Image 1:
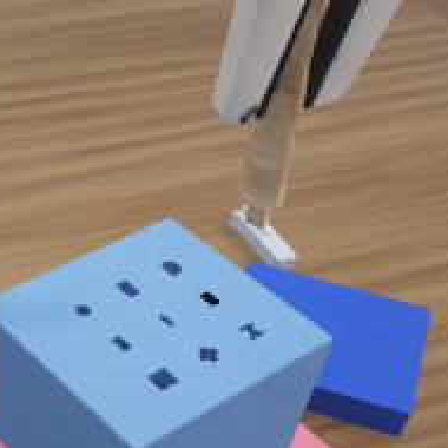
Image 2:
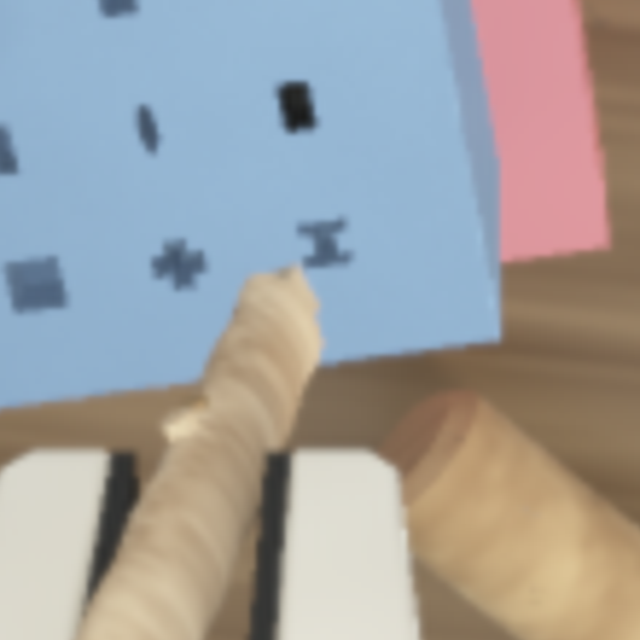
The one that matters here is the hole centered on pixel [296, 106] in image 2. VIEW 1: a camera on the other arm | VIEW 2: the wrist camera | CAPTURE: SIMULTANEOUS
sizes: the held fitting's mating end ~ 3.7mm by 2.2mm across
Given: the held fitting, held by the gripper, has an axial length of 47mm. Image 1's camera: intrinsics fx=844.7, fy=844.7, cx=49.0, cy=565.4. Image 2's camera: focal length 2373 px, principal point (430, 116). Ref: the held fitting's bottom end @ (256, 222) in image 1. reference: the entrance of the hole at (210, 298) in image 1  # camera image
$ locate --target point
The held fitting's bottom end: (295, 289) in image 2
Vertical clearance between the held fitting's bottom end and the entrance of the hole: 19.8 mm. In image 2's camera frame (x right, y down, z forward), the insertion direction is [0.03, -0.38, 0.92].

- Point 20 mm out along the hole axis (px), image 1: (232, 207)
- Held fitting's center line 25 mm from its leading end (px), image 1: (282, 81)
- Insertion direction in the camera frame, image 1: [-0.05, 0.56, 0.82]
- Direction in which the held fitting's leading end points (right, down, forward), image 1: [0.05, 0.51, 0.86]
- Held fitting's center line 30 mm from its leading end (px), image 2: (191, 526)
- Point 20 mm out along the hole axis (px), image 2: (272, 217)
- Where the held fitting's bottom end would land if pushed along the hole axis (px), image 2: (316, 172)
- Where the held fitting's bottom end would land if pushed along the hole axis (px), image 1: (231, 313)

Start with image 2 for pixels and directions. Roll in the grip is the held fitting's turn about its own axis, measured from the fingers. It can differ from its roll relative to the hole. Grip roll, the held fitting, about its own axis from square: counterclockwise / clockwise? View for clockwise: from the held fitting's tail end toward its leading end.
Counterclockwise

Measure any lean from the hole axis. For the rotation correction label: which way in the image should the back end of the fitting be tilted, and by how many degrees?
Right, 6.5°

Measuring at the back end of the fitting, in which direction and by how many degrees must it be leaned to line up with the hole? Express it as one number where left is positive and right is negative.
-6.5°

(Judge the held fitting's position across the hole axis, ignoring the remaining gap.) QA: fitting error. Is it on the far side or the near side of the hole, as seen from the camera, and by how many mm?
Far side, 5.1 mm

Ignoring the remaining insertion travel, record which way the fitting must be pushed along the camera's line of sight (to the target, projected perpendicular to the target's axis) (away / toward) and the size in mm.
Toward, 5.1 mm

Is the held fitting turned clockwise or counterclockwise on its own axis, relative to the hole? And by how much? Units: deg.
Hard to tell from this view: somewhere between 0.0 degrees and 31.0 degrees counterclockwise. I'd look again from closer, or from another side.

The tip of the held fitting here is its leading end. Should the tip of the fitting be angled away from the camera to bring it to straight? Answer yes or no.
yes
